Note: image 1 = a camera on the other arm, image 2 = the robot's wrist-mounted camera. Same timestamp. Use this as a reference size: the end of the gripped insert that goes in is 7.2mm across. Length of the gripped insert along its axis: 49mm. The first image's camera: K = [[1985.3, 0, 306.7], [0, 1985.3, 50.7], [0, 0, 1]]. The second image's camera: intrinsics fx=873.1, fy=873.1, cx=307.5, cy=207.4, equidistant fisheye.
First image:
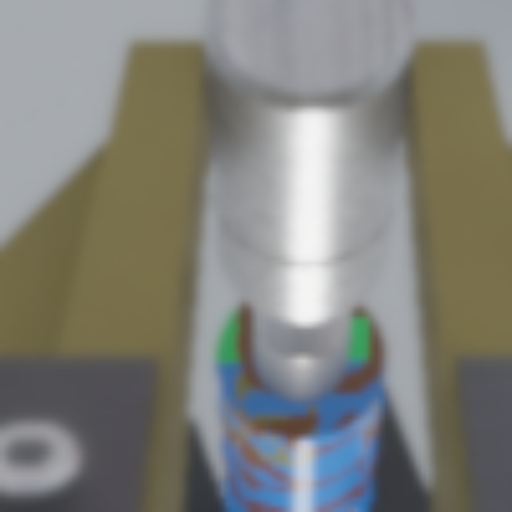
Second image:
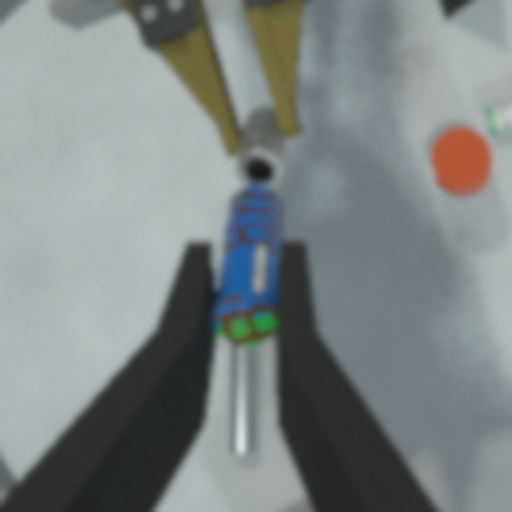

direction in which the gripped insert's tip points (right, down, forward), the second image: [0.00, -0.48, 0.88]
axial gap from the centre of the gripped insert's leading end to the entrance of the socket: 12.5 mm
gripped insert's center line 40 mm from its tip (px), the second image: (248, 292)
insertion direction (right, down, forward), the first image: [0.01, -0.53, -0.85]
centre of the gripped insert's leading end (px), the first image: (302, 316)
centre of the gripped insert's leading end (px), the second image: (257, 195)
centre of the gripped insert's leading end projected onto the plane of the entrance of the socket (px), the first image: (304, 240)
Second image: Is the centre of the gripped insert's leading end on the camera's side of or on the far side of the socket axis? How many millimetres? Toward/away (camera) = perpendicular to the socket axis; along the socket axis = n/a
far side, 0.1 mm
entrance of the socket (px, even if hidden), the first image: (303, 243)
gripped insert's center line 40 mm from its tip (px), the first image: (297, 498)
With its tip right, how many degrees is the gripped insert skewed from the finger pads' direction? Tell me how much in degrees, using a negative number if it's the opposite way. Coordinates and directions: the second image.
0
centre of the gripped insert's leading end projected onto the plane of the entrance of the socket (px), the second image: (260, 171)
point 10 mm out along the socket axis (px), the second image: (257, 190)
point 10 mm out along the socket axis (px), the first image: (301, 304)
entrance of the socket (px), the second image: (259, 171)
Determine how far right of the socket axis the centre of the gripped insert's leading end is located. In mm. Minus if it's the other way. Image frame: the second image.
0.1
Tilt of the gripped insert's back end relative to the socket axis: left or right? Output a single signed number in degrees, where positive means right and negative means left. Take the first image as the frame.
0
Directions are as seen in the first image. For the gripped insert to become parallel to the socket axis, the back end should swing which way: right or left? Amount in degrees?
0 deg
